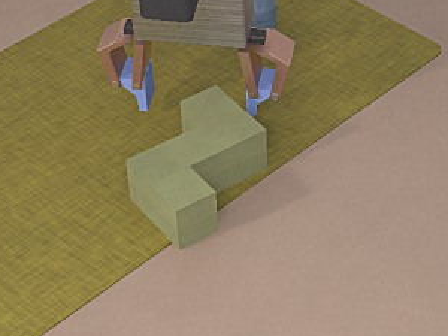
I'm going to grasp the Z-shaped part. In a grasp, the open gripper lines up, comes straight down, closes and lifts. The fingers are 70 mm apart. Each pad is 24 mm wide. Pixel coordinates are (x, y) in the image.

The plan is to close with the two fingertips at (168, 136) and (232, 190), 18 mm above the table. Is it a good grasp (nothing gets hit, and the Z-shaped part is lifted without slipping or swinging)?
Yes
